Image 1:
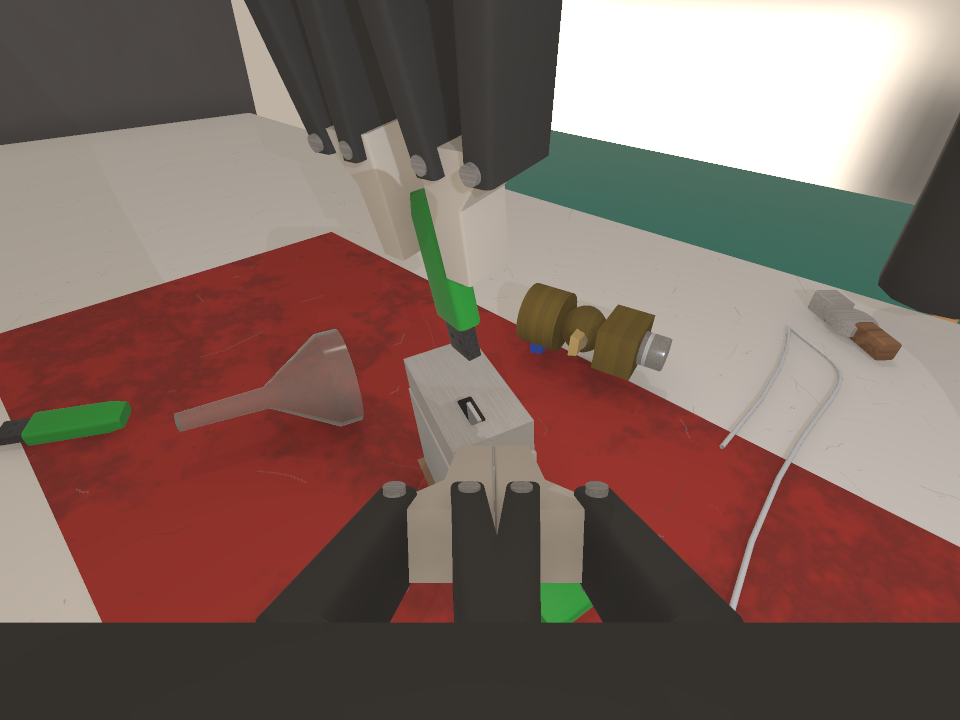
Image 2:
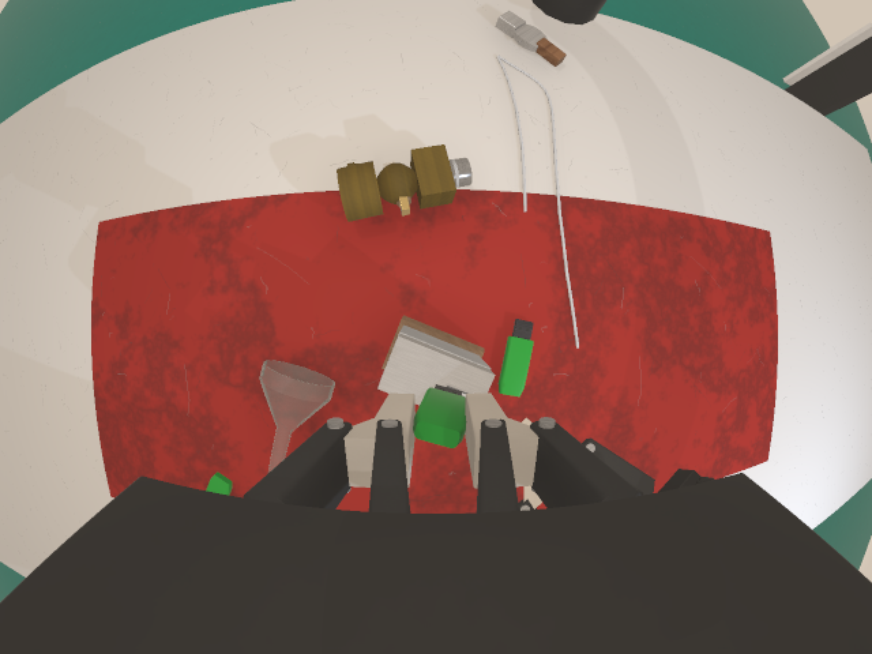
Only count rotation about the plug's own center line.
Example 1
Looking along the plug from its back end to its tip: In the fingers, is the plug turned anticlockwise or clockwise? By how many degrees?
clockwise, 15 degrees
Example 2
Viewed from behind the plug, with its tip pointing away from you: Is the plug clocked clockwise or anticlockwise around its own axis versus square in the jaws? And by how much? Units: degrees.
clockwise, 15 degrees
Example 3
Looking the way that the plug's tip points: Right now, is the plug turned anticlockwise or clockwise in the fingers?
clockwise
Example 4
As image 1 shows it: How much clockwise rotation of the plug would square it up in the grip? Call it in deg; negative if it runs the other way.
-15
